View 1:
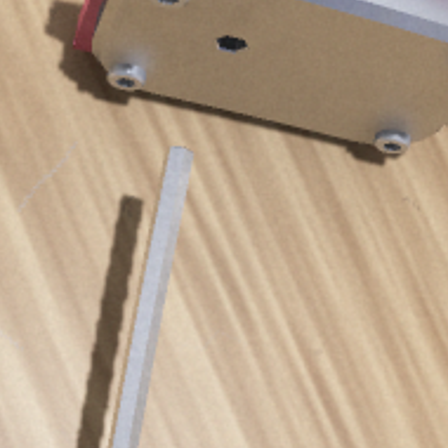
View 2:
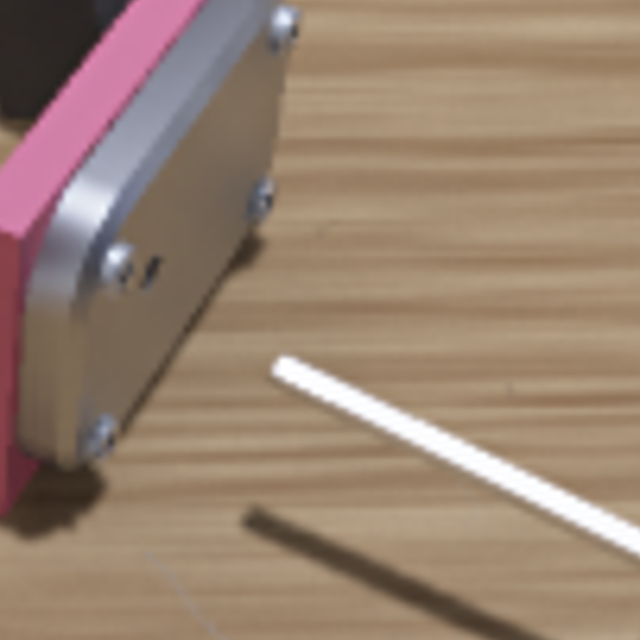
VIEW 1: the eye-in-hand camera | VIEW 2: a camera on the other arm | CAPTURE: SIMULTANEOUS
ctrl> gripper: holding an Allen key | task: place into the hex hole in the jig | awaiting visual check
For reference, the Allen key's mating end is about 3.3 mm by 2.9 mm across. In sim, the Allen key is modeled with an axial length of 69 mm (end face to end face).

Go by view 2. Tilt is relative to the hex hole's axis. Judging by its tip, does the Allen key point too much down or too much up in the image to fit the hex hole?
up
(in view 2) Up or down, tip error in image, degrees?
Up 4°
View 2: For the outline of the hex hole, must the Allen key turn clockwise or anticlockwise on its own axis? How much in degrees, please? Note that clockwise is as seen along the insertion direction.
Hard to tell from this view: somewhere between 44° clockwise and 13° clockwise. I'd look again from closer, or from another side.
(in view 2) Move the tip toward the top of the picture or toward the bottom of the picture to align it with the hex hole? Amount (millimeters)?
Up, 4 mm
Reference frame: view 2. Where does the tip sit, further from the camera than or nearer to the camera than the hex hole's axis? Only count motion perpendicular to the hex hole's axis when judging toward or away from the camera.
Nearer
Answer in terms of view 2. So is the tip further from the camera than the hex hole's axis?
No
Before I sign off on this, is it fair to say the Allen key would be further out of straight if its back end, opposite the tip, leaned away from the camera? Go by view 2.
Yes
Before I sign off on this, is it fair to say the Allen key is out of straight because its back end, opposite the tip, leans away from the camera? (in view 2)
Yes
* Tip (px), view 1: (180, 150)
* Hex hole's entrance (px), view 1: (231, 44)
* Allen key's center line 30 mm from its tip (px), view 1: (129, 411)
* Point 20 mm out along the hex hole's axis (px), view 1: (207, 202)
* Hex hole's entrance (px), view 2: (151, 271)
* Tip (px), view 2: (276, 369)
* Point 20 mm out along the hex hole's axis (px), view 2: (361, 355)
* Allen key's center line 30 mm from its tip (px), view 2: (604, 531)
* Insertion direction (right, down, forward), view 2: [-0.86, -0.32, 0.39]
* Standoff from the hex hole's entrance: 14 mm
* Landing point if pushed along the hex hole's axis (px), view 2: (132, 310)
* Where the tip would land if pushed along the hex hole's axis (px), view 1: (197, 44)
